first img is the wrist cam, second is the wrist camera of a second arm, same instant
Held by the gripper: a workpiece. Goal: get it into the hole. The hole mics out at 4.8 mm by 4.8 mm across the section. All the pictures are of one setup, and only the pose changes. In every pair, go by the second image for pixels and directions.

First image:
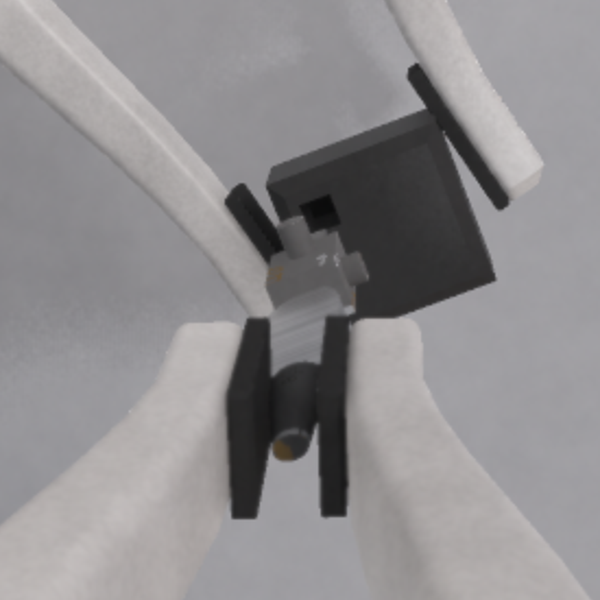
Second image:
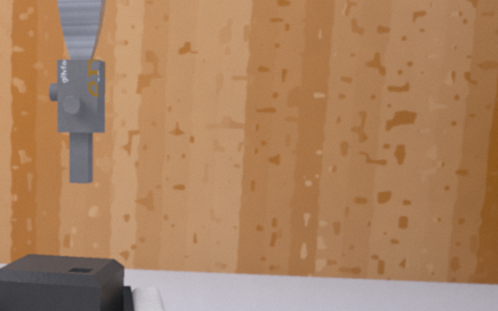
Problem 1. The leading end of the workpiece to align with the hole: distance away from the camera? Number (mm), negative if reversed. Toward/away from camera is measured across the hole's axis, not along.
-0.2

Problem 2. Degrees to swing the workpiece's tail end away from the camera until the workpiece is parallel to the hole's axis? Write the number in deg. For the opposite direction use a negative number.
0

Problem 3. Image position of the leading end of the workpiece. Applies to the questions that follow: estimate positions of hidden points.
[81, 182]

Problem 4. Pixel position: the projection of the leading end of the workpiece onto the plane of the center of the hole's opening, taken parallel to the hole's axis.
[80, 270]

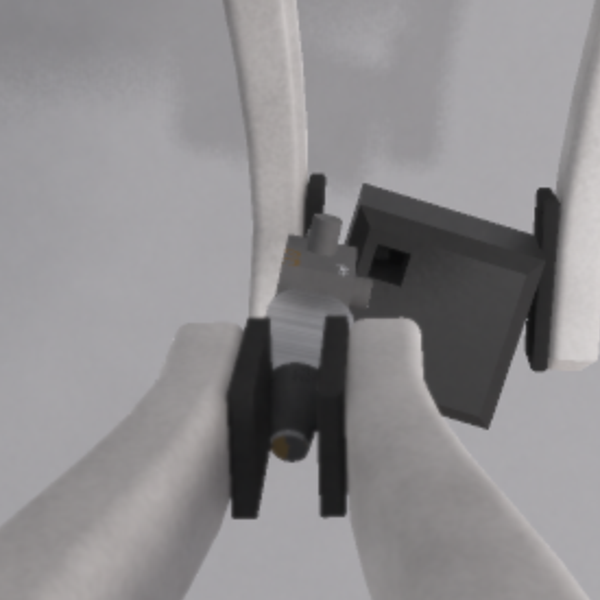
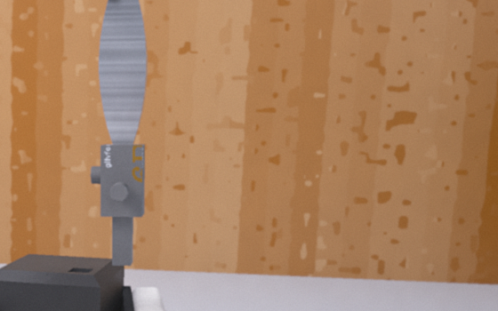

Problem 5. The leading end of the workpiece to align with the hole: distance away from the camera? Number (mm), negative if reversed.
2.5

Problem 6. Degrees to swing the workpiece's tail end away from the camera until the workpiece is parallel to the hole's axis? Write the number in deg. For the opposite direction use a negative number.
0

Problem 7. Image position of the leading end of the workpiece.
[122, 264]

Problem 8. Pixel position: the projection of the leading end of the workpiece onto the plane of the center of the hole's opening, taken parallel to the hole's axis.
[122, 273]

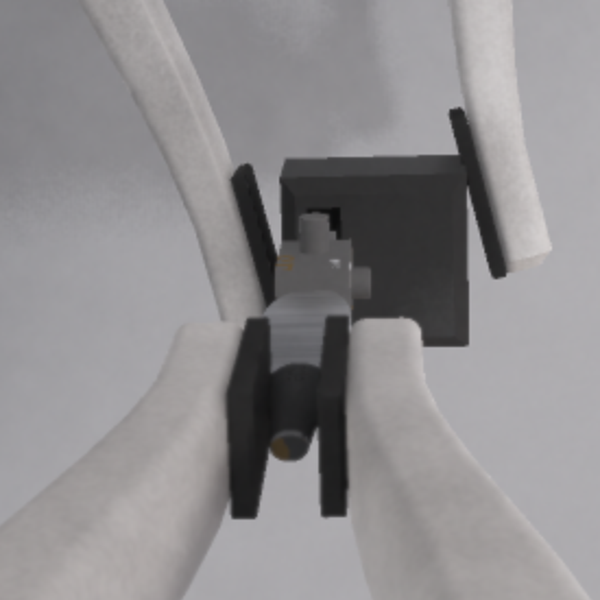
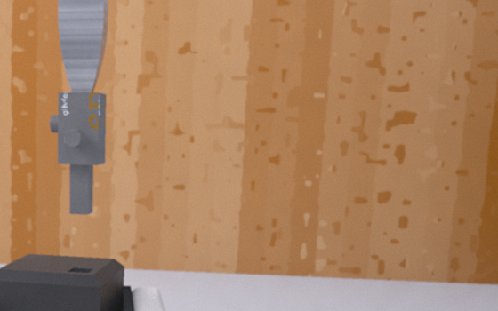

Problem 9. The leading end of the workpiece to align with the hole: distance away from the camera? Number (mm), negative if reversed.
0.0

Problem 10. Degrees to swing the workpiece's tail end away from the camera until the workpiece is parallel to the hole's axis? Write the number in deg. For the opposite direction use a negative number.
0

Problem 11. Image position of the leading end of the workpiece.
[81, 213]

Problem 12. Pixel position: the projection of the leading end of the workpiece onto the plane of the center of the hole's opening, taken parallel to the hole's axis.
[80, 270]

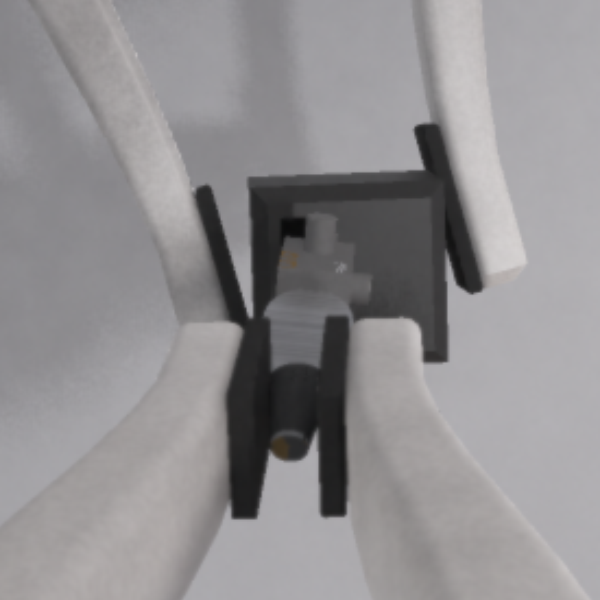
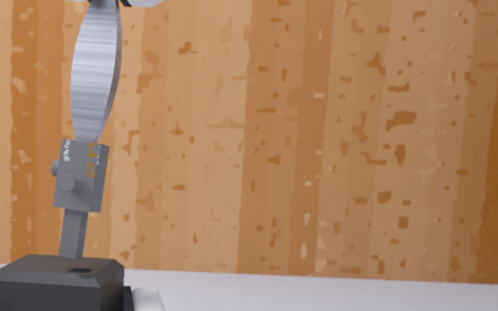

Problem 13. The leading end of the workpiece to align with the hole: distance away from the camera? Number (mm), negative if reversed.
-2.1

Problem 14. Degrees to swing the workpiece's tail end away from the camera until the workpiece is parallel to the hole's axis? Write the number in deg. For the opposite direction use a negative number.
-4

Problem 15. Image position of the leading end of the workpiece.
[70, 257]

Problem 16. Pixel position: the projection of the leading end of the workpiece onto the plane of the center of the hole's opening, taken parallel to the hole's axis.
[70, 268]
